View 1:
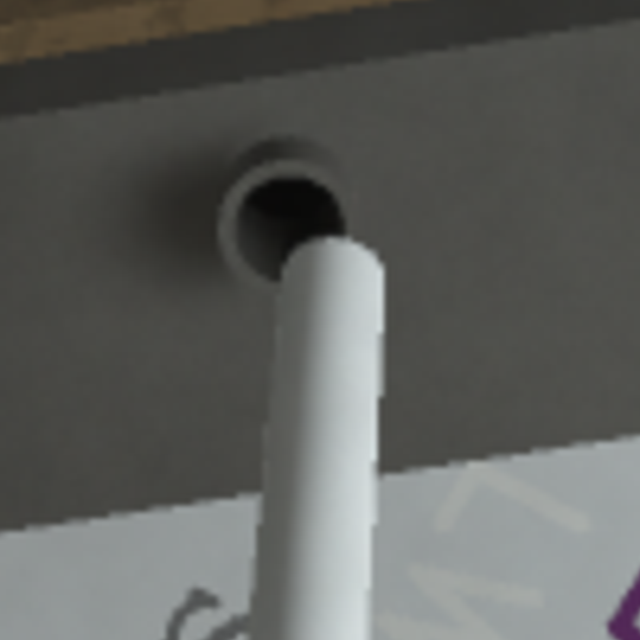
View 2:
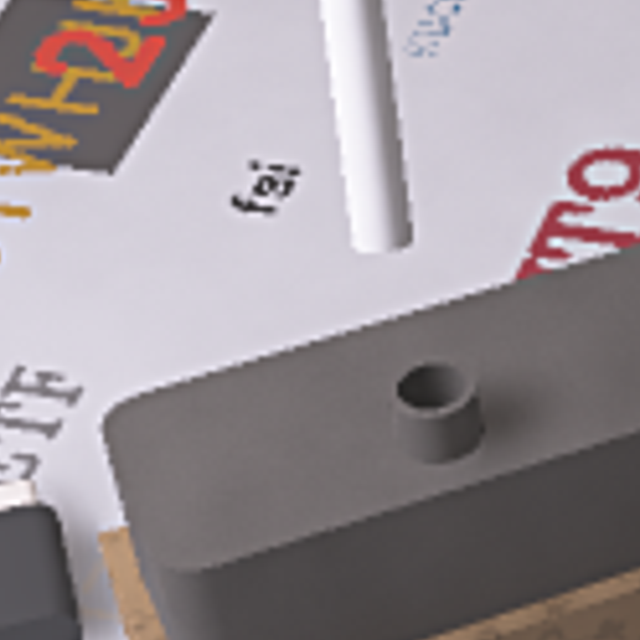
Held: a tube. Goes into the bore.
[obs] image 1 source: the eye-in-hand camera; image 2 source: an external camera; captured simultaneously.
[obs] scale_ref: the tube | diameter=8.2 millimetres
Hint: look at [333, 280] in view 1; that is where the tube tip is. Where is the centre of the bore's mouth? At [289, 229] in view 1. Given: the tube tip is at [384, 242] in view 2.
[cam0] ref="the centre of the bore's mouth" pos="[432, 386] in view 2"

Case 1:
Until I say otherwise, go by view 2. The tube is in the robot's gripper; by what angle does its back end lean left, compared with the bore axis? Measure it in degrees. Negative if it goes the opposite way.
-3
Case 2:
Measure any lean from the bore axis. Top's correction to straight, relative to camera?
20° toward the camera.
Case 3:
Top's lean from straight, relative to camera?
20° away from the camera.
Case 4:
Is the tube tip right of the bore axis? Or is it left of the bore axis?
left
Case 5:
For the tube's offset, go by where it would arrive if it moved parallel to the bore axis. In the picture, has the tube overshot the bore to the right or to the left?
It has overshot to the left.
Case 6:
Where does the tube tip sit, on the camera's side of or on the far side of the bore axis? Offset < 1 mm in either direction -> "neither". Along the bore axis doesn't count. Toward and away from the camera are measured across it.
camera's side
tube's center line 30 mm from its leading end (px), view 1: [315, 525]
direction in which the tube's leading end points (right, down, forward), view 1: [0.05, -0.63, 0.78]
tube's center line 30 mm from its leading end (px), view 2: [357, 35]
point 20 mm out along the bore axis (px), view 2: [413, 284]
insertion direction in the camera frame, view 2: [-0.02, 0.70, 0.71]
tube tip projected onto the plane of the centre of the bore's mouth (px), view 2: [414, 408]
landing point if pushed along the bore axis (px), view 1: [325, 186]
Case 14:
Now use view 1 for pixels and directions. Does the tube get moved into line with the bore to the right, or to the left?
left
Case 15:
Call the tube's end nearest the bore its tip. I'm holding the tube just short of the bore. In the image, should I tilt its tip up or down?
Down
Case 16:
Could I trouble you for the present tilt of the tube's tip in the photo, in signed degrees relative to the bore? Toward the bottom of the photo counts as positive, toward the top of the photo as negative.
-20°
